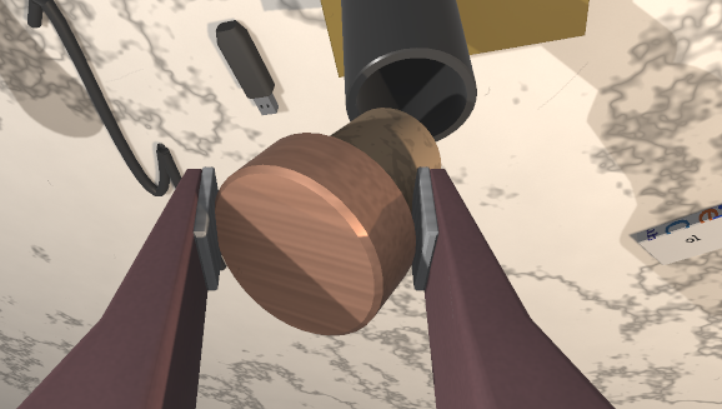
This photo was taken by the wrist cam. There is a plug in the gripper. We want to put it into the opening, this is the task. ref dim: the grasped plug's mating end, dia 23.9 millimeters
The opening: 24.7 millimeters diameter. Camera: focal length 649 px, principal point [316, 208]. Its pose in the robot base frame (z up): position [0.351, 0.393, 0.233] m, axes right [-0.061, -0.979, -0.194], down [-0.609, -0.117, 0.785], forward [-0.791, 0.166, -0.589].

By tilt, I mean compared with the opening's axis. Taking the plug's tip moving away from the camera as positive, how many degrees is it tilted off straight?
21°
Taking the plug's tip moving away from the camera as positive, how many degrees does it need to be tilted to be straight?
-21°
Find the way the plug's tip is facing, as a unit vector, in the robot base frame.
[-0.28, -0.34, -0.90]
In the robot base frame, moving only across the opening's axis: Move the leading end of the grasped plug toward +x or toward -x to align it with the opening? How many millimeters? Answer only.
-x, 0.5 mm
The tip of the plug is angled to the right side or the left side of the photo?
It is angled to the right side.
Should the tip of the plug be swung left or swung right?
It should be swung left.
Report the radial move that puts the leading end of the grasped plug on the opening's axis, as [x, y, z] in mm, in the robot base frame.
[-0.5, -5.3, -1.0]
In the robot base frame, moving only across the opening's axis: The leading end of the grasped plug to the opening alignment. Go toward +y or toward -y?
-y
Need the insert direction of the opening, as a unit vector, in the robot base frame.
[-0.03, 0.20, -0.98]
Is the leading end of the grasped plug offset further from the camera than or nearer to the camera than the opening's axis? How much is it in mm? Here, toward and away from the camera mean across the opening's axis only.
nearer, 1.2 mm
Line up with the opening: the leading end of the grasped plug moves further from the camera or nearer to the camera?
further
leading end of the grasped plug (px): [392, 156]
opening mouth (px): [410, 102]
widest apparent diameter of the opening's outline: 112 px
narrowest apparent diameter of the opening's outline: 83 px
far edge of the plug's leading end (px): [390, 199]
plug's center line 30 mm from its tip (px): [316, 231]
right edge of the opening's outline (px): [467, 94]
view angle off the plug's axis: 38°
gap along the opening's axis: 16.7 mm
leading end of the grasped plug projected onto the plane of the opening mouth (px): [386, 102]
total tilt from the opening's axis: 35°
